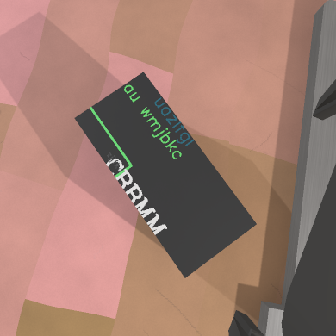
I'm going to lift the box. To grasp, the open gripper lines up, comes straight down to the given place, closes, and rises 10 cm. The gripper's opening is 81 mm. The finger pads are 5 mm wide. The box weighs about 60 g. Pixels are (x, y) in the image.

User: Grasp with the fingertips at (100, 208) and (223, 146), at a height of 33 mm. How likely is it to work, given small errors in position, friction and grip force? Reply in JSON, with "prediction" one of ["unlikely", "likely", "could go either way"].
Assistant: {"prediction": "likely"}
